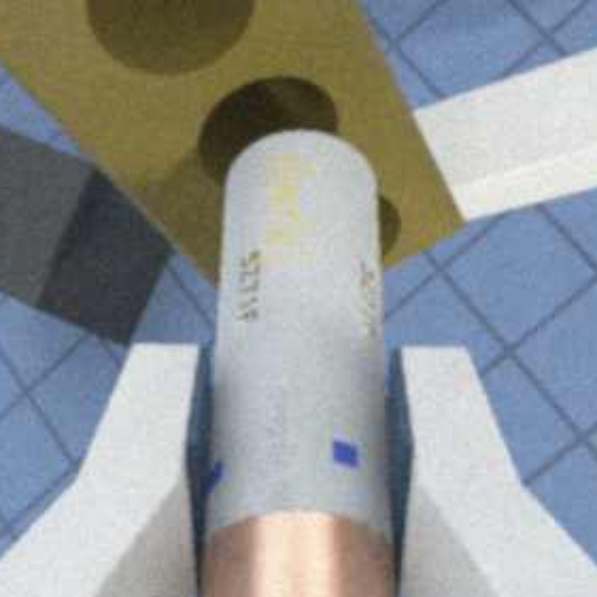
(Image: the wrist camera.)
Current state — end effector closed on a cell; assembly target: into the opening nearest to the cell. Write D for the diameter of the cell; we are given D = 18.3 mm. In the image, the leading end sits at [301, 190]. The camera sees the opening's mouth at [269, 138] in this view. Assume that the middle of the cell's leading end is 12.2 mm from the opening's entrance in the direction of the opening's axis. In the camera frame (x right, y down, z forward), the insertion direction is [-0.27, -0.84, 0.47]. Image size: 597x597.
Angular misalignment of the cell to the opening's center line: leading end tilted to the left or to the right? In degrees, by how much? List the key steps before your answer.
Leading end at [301, 190]
50 mm back along its center line: [298, 549]
If it were straight, that would be at [435, 542]
The difference has a component of 127.8 px to the left
At about 10.19 px/mm, that's 127.8 / 10.19 = 12.5 mm
Its back end leans asin(12.5 / 50) = 14° that way, so its leading end points to the right
Answer: right, 14 deg
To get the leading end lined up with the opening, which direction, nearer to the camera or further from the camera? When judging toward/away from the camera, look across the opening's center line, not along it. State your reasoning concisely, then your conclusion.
Leading end at [301, 190], opening at [269, 138]
Gap along the axis ≈ 12.2 mm
Pushed straight in, it lands at [276, 123]
Its miss has a component of 11.4 px nearer to the camera
Scale that way ≈ 6.02 px/mm
Offset = 11.4 / 6.02 = 1.9 mm
Answer: further
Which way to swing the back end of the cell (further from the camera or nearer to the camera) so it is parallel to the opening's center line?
further
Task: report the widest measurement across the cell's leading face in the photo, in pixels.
149 px
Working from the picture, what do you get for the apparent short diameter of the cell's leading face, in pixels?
116 px
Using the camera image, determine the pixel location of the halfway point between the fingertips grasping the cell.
[299, 426]
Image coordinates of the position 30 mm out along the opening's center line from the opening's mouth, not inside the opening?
[334, 313]
